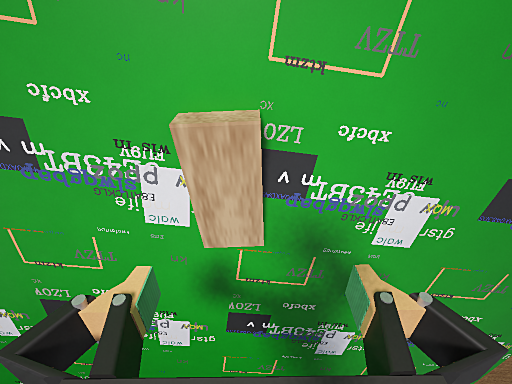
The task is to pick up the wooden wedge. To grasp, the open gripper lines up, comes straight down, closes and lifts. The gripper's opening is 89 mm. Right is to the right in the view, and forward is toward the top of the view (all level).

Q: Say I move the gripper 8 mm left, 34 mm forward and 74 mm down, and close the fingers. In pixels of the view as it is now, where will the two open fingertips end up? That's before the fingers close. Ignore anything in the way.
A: (168, 147) and (310, 147)

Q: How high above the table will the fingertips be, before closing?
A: 16 mm

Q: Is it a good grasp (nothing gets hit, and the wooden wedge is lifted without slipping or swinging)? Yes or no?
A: Yes

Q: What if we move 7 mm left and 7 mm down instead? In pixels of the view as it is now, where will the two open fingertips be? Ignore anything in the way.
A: (147, 268) and (330, 267)

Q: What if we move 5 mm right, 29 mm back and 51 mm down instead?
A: (195, 246) and (324, 245)
